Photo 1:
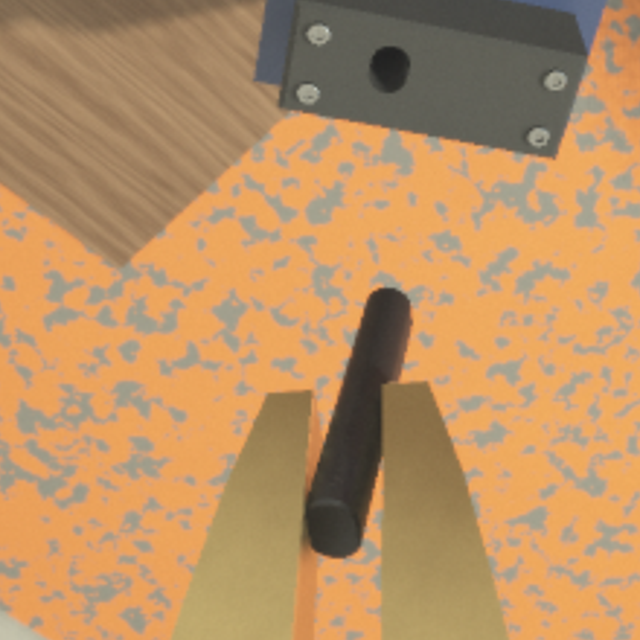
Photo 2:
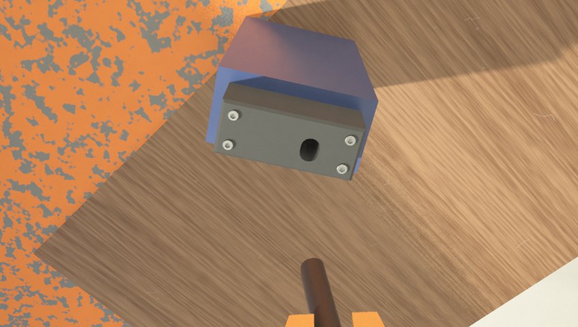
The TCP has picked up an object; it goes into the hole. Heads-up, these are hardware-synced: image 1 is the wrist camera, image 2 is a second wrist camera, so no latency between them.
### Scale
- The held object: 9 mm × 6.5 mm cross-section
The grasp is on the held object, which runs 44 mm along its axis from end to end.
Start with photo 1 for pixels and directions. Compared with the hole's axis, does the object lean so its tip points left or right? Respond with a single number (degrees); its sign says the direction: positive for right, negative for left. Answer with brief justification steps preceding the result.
Tip at (389, 312)
30 mm back along its center line: (353, 448)
If it were straight, that would be at (390, 458)
The difference has a component of 36.2 px left
At about 8.21 px/mm, that's 36.2 / 8.21 = 4.4 mm
Its rear end leans asin(4.4 / 30) = 8° that way, so its tip points right
Answer: 8

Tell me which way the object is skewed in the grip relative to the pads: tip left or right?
Right

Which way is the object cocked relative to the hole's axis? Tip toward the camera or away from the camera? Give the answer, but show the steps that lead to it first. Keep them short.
If it were straight, the object would be seen about 37° from end-on
It's seen about 35° from end-on
Its rear end leans 37 - 35 = 2° toward the camera, so its tip points away from the camera
Answer: Away

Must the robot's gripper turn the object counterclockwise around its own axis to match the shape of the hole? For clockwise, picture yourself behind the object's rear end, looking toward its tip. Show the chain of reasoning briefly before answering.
Across its tip, its midline runs from (370, 312) to (409, 312)
Matched to the hole, that would run from (370, 307) to (409, 317)
So it's rolled about 17° counterclockwise
Answer: No
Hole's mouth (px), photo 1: (389, 69)
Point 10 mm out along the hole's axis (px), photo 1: (389, 92)
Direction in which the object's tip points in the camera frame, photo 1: [0.11, -0.52, 0.85]
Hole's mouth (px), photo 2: (309, 150)
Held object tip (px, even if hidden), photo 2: (312, 270)
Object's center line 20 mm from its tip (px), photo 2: (325, 323)
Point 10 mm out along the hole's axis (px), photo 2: (309, 160)
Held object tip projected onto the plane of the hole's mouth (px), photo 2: (309, 150)
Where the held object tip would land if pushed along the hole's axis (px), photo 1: (389, 68)

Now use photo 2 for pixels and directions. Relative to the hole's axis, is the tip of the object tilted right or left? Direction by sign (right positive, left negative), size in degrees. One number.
-8

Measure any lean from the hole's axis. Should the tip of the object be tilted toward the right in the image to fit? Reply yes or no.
yes

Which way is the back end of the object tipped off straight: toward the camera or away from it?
The back end is tipped away from the camera.
